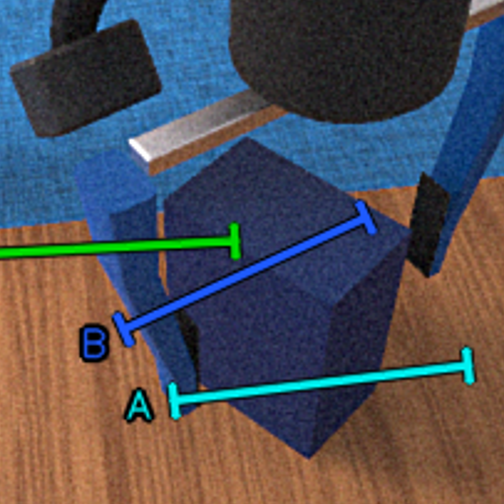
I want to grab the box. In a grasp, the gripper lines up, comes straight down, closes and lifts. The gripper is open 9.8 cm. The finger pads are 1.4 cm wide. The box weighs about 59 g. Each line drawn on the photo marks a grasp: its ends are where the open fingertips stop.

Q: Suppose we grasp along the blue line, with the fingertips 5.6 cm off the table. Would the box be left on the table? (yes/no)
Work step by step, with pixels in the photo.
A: Open fingertips: (123, 329) and (365, 217)
Way in: clear.
The fingers overlap it by 2.9 cm from their tips.
Width at the pads: 4.7 cm
Once gripped, the pads press on it about 15° from head-on.
Weight: about 59 g
Center of mass: (278, 303), 0.9 cm horizontally from the middle of where it's gripped
The pads can hold that.
Answer: no
